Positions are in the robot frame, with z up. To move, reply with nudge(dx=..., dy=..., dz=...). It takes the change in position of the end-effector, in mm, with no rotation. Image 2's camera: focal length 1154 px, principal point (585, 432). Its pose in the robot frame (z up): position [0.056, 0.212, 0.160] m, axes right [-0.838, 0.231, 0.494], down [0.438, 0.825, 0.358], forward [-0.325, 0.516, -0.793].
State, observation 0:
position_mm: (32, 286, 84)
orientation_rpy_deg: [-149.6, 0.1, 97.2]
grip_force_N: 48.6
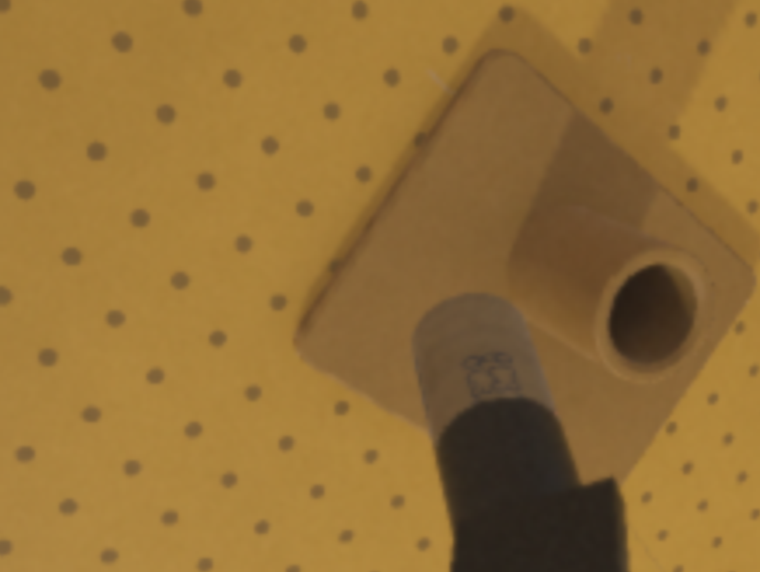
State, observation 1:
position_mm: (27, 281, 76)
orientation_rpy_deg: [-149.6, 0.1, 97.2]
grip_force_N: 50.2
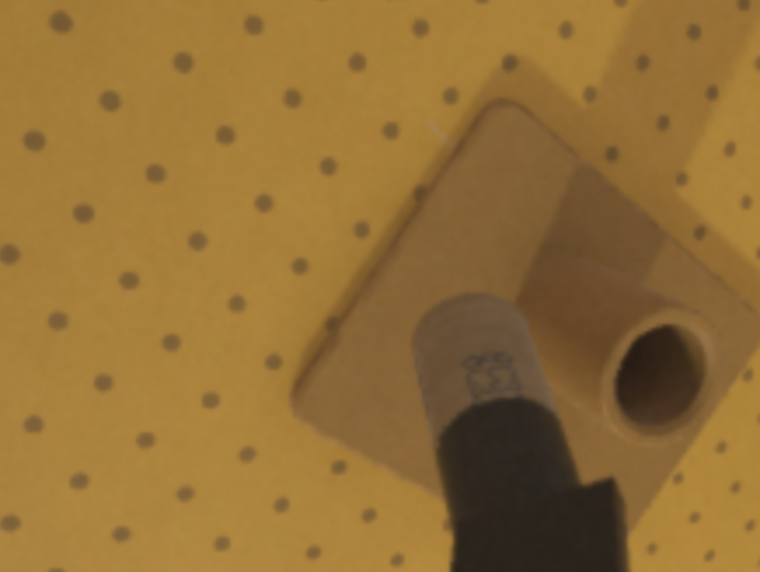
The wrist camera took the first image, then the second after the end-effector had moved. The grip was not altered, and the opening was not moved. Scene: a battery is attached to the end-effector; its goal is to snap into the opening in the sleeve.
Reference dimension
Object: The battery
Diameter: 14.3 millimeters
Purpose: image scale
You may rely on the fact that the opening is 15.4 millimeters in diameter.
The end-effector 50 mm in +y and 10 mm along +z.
nudge(dx=0, dy=50, dz=10)
